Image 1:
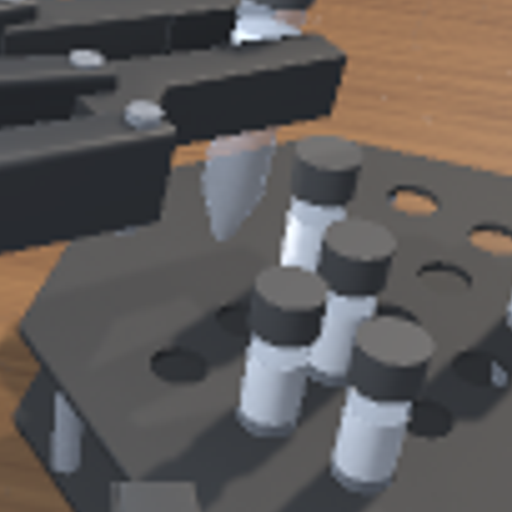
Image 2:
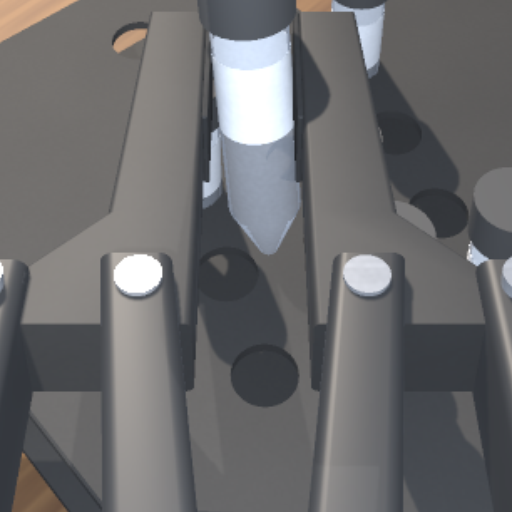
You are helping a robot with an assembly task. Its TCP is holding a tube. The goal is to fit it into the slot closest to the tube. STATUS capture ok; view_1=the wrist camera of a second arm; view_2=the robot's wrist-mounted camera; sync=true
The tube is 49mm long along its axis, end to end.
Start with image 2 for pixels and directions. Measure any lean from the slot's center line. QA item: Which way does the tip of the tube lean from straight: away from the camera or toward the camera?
The tip leans 8° toward the camera.
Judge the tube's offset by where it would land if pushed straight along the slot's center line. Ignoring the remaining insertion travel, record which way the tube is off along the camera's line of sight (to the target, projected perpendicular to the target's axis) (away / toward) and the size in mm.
Away, 4.7 mm
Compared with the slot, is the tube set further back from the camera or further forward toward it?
Further back
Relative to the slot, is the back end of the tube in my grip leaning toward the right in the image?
No
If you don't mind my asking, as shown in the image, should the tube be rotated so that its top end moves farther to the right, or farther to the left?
Its top end should move 4° farther to the right.
